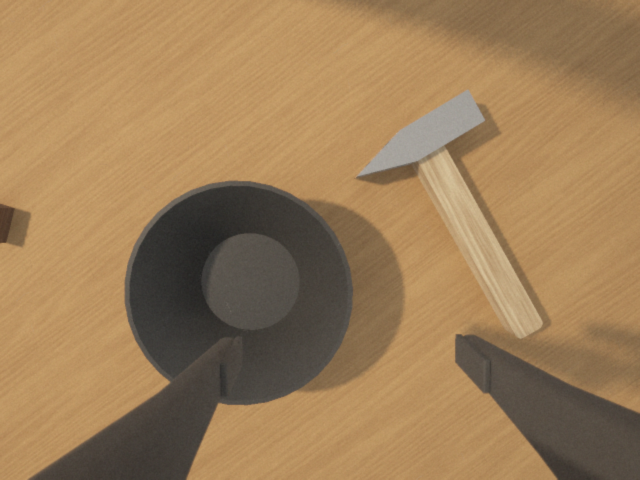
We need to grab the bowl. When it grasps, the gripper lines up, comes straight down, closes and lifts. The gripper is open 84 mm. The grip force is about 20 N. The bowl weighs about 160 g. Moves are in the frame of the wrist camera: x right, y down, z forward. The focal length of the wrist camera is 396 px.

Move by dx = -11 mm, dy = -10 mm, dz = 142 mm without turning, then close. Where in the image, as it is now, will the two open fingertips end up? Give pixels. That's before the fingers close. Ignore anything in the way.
(264, 284) and (376, 283)

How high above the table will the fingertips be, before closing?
33 mm

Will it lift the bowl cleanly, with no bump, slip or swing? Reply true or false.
false

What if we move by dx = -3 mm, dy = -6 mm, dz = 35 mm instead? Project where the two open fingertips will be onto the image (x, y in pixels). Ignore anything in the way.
(249, 317) and (423, 315)

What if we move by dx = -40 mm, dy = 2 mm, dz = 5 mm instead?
(147, 352) and (353, 350)

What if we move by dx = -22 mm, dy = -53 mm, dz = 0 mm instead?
(186, 216) and (398, 214)

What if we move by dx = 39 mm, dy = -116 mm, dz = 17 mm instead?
(338, 73) and (529, 73)

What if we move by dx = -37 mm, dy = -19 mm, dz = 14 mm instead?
(163, 296) and (357, 294)

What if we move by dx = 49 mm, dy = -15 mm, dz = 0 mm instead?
(366, 311) and (578, 309)

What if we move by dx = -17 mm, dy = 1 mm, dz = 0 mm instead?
(198, 353) and (410, 351)

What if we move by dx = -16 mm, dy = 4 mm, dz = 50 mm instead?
(230, 330) and (390, 328)
